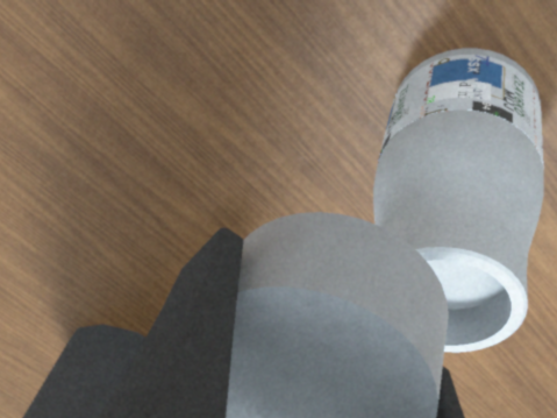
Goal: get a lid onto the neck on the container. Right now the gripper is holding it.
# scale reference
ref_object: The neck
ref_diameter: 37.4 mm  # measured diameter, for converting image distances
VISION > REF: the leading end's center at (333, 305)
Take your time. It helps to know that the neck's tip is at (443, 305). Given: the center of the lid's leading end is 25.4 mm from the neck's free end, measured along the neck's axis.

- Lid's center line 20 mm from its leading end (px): (307, 384)
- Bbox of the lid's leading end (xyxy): [227, 211, 448, 382]
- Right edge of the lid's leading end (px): (446, 328)
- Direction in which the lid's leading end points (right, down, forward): [0.27, -0.62, 0.74]
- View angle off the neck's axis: 49 degrees
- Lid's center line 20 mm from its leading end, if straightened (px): (310, 393)
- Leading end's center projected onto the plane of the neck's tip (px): (355, 218)

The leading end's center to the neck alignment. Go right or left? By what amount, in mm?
Right, 23 mm

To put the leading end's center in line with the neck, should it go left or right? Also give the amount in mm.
Right, 23 mm

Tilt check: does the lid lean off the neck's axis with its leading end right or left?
Right

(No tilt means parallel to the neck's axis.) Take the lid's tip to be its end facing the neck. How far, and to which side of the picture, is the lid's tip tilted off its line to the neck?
2° to the right

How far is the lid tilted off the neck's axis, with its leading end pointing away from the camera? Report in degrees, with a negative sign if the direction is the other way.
+7

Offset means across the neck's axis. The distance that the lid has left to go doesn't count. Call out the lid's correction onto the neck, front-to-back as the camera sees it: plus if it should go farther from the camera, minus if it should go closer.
+23 mm

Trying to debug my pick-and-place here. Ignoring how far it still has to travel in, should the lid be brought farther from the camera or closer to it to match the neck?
Farther
